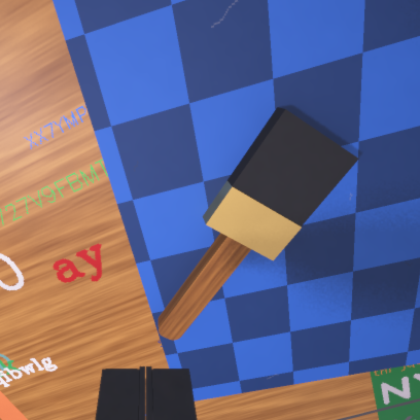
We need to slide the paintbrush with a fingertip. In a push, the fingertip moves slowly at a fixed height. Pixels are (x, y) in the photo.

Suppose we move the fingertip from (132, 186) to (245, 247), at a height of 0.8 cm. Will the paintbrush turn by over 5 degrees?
Yes
